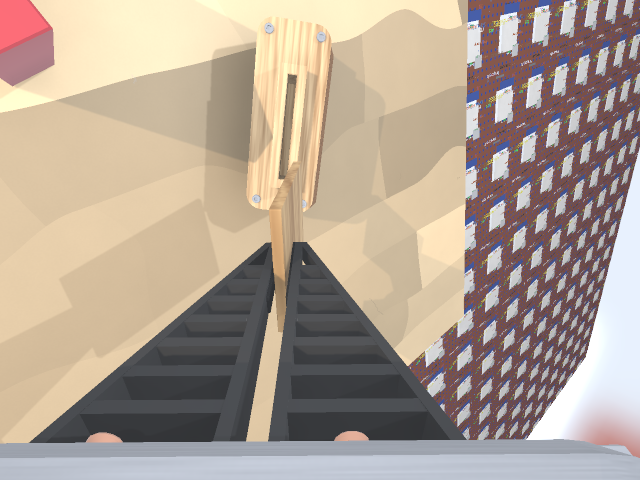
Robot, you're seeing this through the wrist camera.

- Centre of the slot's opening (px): (287, 129)
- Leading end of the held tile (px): (298, 209)
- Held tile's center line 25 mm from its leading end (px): (292, 230)
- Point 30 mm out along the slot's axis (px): (287, 125)
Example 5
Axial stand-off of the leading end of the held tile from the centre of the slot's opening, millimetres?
Hard to tell from nearly end-on: about 0 to 9 mm. A side view would help.
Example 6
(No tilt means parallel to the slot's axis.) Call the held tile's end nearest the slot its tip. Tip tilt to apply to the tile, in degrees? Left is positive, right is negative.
+8°
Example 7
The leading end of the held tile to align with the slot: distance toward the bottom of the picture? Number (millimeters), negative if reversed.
-39.3
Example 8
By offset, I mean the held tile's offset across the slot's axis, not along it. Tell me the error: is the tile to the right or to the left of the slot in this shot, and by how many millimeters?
To the right, 4.9 millimeters
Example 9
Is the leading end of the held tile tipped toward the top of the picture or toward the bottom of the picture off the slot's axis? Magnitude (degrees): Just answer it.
Up, 11 degrees
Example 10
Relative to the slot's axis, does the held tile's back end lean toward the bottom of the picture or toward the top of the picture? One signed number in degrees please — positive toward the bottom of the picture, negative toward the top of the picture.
11
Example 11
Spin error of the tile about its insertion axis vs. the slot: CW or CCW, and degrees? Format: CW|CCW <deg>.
CCW 7
